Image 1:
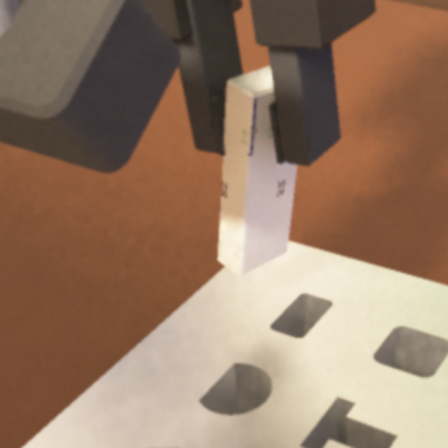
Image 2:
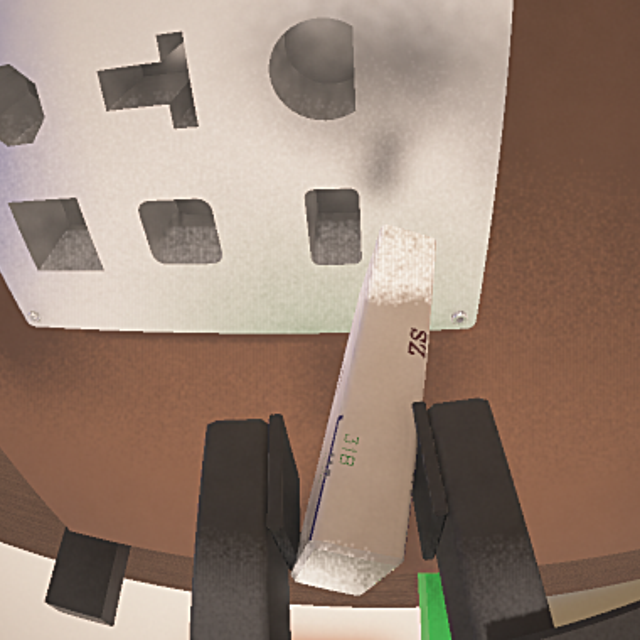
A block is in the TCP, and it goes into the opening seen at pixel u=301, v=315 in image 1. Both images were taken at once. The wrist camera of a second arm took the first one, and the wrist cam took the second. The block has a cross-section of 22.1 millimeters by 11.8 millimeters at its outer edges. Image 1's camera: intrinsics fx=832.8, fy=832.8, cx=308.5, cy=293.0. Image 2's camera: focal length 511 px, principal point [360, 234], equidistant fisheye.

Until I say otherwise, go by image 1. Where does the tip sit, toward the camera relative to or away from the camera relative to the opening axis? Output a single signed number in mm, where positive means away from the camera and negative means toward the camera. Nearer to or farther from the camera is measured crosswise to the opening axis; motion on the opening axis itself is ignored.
3.4

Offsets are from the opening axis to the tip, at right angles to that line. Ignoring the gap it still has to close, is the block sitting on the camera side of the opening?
No

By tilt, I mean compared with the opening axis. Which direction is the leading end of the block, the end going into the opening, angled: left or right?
left

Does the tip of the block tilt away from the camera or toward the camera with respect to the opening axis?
away

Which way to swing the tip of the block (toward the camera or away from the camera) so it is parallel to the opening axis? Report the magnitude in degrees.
toward, 5°

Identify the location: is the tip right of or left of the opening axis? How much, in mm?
left, 15.4 mm

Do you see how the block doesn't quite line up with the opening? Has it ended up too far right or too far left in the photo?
It's ended up too far left.

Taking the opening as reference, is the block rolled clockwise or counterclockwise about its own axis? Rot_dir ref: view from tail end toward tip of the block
clockwise

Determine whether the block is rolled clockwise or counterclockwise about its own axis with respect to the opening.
clockwise

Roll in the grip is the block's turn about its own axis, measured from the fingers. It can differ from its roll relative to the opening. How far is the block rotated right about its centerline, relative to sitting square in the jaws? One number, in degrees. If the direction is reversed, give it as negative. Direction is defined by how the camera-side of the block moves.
-15
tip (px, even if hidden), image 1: [252, 257]
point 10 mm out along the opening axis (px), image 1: [300, 291]
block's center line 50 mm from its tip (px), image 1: [263, 125]
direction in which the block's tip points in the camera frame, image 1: [-0.11, 0.75, 0.65]
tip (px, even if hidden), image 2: [396, 268]
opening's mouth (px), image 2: [334, 228]
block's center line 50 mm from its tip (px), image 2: [358, 480]
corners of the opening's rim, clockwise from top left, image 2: [303, 189], [359, 188], [362, 264], [311, 265]
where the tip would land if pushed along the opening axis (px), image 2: [390, 208]
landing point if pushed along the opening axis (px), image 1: [257, 312]
